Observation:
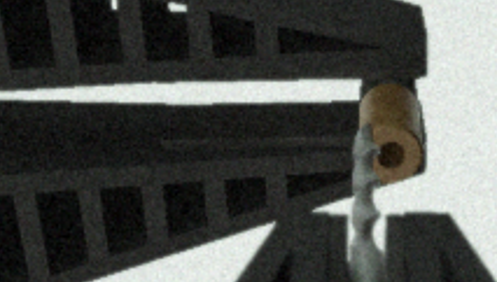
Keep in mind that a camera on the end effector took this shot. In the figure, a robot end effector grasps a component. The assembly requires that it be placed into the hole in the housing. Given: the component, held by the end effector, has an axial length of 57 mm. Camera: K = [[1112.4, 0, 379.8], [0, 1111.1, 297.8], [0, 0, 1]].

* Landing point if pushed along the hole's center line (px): (366, 123)
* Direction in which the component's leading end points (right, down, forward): [-0.01, -0.52, 0.85]
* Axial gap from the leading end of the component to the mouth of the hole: 3.8 mm
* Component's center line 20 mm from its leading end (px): (366, 206)
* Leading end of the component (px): (366, 135)
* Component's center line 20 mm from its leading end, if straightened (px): (366, 206)

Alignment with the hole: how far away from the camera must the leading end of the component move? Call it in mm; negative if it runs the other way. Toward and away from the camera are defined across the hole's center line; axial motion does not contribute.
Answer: 4.6
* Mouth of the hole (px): (391, 155)

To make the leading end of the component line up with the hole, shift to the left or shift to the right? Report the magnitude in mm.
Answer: 3.1 mm right

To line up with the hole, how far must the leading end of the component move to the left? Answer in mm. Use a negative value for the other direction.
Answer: -3.1
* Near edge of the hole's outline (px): (391, 141)
